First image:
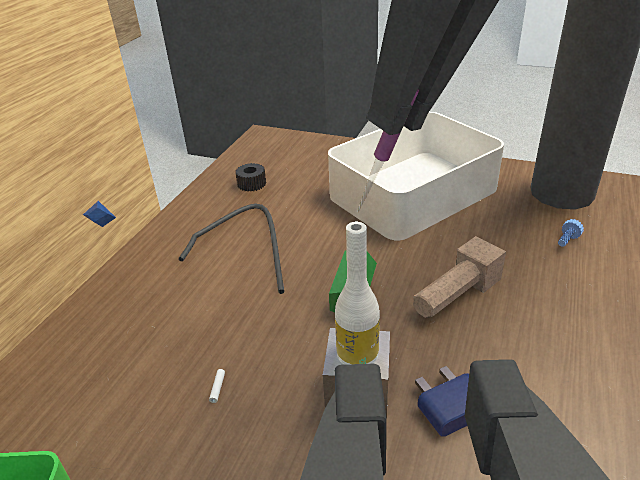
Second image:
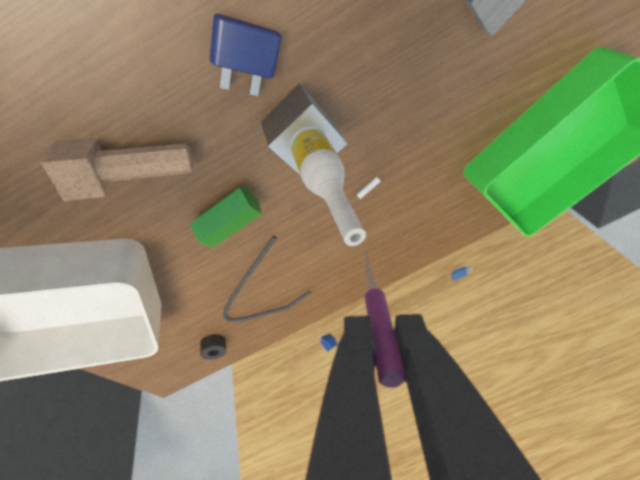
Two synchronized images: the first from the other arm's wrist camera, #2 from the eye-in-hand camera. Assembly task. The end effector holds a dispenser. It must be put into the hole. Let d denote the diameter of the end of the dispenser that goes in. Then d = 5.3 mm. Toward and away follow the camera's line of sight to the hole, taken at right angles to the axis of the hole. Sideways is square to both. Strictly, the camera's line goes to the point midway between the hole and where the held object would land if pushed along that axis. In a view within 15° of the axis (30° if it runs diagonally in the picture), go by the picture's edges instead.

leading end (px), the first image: [357, 211]
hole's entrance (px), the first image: [356, 227]
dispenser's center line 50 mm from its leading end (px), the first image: [389, 137]
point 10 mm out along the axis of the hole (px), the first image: [356, 213]
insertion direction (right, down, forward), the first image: [0.05, 0.80, 0.59]
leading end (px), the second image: [364, 250]
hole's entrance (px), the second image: [355, 237]
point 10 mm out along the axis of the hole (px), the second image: [361, 250]
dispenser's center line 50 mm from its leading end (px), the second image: [378, 315]
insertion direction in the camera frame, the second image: [-0.26, -0.66, 0.70]
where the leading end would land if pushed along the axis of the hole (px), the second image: [357, 234]
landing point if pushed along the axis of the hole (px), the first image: [357, 229]

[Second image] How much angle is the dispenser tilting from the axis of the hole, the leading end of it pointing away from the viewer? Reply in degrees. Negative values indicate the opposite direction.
19

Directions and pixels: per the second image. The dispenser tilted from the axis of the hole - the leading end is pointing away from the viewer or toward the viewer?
away

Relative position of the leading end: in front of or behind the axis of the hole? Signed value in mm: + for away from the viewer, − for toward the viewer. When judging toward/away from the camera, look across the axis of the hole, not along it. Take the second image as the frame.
-1.7

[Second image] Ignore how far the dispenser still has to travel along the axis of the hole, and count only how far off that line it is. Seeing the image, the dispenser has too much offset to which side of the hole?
The right

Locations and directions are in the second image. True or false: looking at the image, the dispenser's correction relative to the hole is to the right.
False

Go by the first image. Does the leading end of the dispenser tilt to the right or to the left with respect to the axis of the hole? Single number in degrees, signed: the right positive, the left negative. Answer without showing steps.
-20
